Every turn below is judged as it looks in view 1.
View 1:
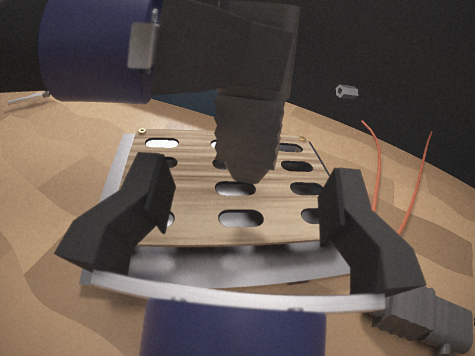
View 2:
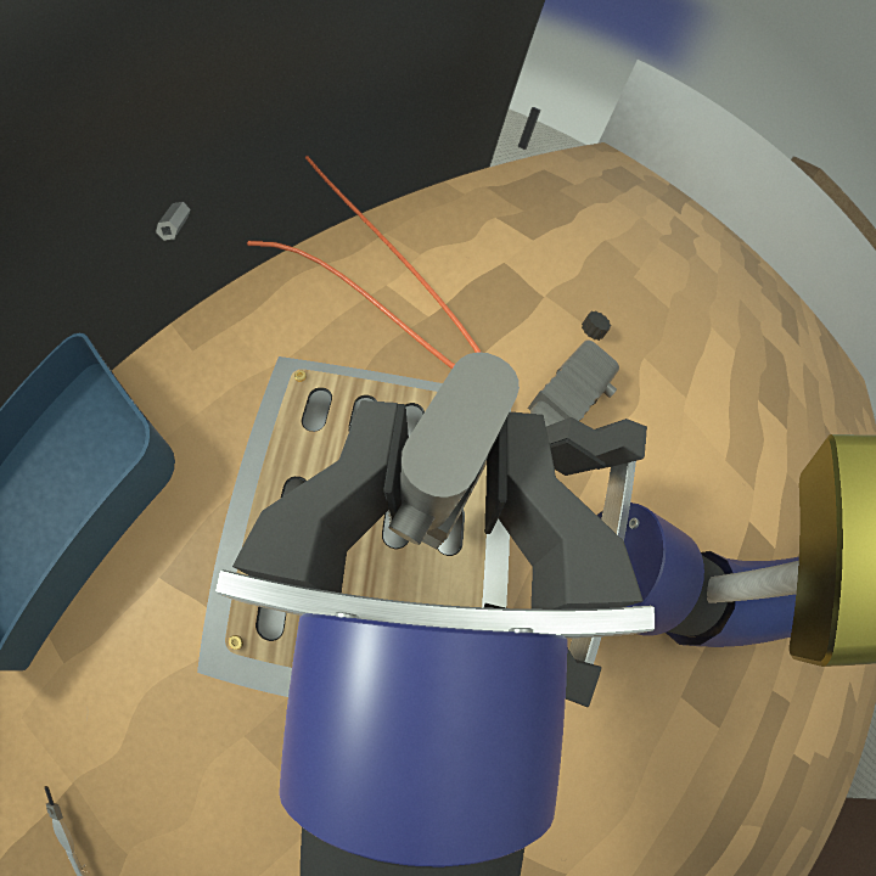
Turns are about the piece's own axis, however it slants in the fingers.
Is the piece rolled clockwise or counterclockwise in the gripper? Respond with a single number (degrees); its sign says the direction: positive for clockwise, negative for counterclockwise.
+23

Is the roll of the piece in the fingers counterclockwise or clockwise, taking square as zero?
clockwise
